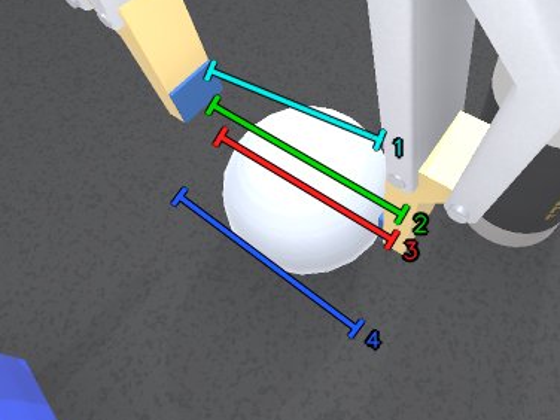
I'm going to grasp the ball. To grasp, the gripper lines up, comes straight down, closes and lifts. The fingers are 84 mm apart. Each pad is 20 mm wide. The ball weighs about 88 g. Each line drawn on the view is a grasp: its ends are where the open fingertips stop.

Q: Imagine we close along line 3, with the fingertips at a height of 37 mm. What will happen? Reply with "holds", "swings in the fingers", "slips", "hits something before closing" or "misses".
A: holds
